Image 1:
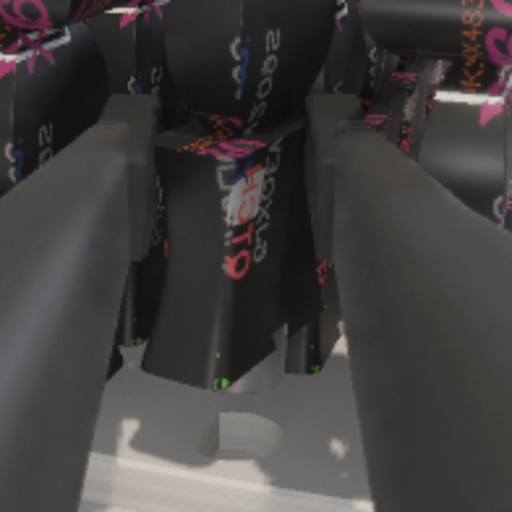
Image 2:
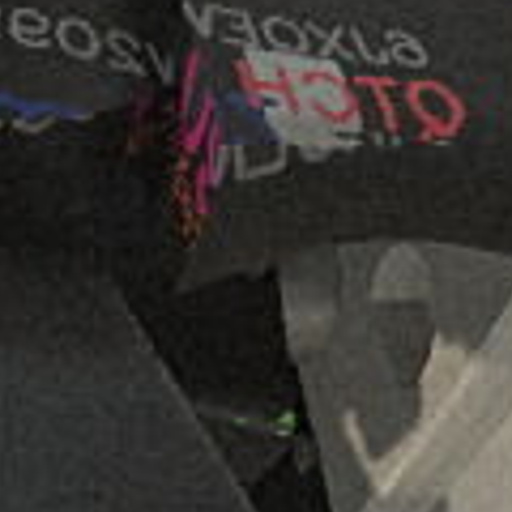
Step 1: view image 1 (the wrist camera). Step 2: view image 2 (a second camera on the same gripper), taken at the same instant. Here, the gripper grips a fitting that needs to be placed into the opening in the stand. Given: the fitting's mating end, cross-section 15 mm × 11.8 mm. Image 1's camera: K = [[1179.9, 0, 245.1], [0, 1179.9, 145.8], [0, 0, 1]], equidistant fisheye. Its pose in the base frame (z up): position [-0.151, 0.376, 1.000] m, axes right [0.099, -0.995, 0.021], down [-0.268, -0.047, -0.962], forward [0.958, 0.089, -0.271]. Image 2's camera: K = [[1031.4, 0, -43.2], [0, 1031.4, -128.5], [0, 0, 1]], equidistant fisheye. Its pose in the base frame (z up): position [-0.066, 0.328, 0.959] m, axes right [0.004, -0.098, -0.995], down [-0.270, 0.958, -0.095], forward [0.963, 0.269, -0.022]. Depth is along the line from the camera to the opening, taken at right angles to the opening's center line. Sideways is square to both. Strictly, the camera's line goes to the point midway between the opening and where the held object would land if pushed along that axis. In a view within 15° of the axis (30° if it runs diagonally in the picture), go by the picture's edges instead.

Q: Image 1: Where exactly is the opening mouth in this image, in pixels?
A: (234, 435)
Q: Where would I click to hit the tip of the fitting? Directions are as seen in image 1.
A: (236, 374)
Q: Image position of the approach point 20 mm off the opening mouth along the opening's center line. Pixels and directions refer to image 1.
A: (236, 319)
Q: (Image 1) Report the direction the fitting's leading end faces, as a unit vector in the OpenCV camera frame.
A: [-0.05, 0.97, 0.25]
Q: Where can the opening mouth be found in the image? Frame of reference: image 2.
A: (399, 318)
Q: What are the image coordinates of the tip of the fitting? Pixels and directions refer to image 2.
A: (313, 292)
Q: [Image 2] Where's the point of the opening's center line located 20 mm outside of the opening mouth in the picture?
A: (217, 321)
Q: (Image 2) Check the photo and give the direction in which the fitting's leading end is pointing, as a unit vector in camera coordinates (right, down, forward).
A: [0.99, 0.13, 0.00]
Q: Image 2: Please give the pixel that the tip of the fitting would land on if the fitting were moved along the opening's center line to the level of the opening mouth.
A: (382, 290)
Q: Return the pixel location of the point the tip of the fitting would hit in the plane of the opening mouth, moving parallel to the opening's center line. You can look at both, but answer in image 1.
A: (235, 419)
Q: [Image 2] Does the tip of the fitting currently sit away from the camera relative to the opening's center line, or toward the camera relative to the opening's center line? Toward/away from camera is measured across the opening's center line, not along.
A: away
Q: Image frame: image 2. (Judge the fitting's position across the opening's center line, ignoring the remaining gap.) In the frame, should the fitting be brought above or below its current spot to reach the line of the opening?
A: Below
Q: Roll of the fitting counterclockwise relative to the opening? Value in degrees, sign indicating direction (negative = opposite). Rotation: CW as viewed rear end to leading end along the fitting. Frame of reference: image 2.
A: -9.1
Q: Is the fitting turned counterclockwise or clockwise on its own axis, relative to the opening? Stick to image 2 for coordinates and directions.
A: clockwise
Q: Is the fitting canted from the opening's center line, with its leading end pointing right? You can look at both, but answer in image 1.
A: no
